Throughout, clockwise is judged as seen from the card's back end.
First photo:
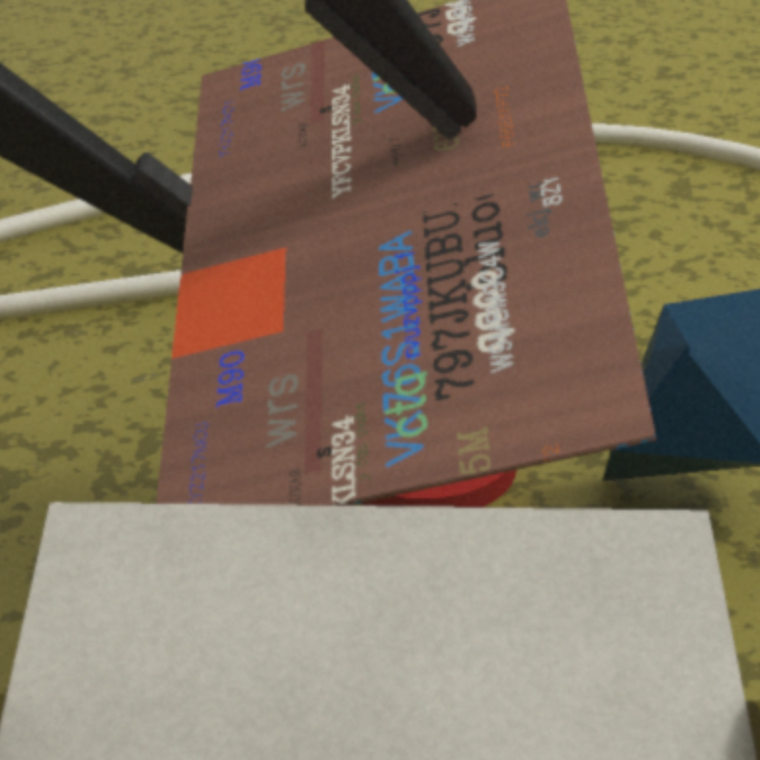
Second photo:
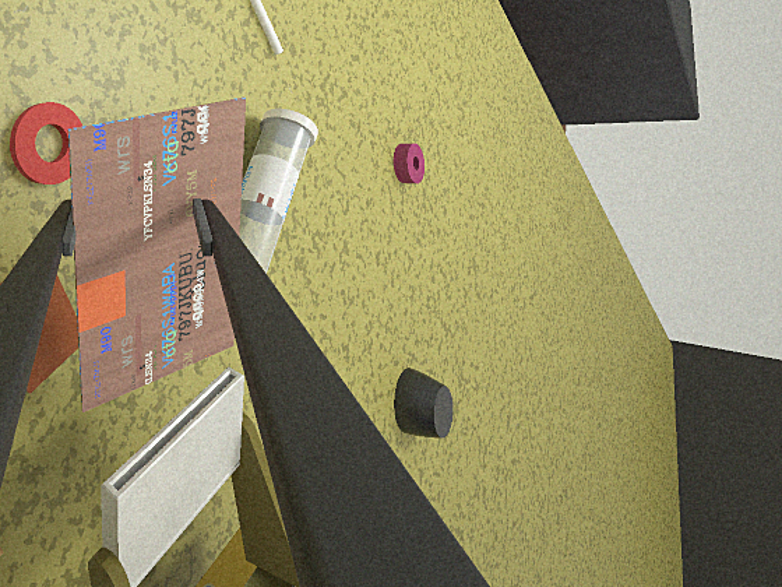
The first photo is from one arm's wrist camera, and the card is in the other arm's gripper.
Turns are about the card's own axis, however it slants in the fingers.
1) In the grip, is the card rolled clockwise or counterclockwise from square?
counterclockwise

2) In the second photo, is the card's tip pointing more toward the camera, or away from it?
away
